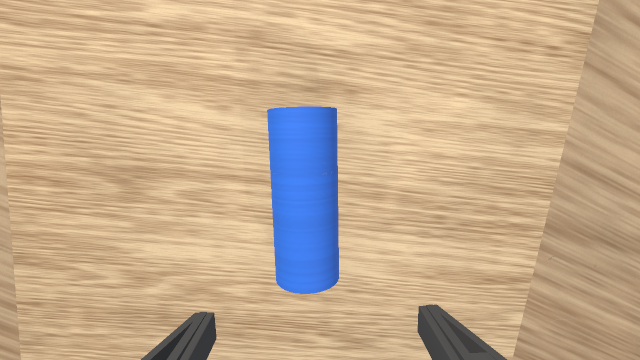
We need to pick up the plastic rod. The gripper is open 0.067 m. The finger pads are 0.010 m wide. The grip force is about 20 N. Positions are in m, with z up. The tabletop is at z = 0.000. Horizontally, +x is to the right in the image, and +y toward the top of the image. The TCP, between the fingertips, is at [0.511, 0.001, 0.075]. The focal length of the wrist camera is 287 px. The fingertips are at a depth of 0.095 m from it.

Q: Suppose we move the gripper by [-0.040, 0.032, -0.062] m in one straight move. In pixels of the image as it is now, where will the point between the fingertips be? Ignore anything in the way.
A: [238, 189]

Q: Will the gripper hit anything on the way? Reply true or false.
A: true

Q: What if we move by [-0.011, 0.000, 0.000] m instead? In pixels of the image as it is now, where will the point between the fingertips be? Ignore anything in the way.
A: [285, 322]

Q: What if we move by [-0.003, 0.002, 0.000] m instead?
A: [308, 315]
